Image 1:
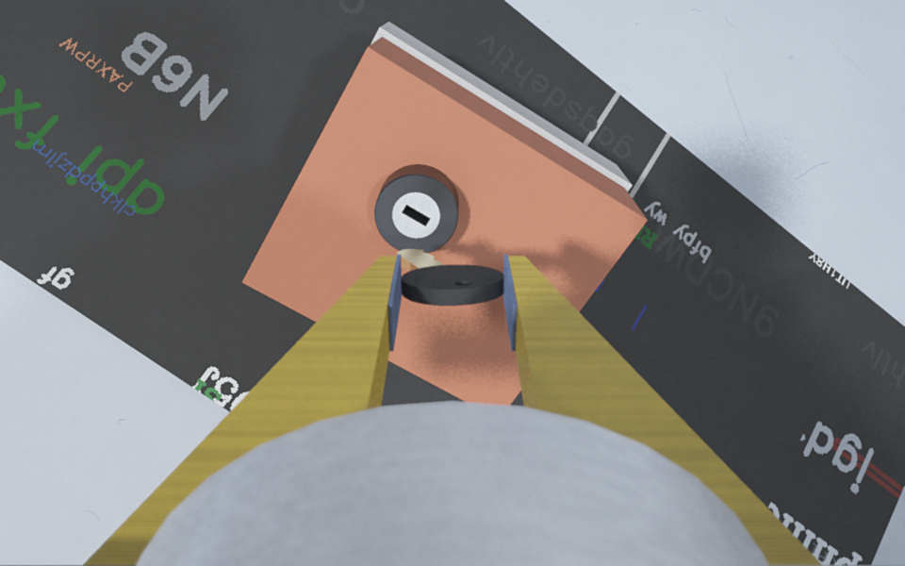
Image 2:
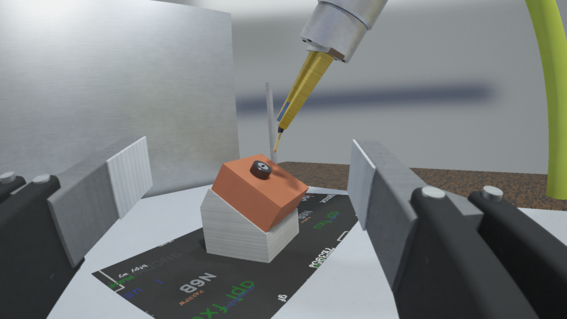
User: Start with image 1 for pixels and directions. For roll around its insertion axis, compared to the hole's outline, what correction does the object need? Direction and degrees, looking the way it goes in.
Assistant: Clockwise 31°
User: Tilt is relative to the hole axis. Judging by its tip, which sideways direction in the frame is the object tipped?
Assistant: Left
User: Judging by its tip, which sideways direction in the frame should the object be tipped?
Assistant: Right
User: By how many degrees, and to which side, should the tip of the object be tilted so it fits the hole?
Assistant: 19° to the right
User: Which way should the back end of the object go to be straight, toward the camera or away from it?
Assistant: Away from the camera, by 13°.
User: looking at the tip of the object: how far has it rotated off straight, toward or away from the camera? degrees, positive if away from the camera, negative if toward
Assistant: +13°
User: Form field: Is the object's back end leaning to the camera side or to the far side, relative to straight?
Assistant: The back end leans 13° to the camera side.
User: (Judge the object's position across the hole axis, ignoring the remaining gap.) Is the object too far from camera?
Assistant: Yes
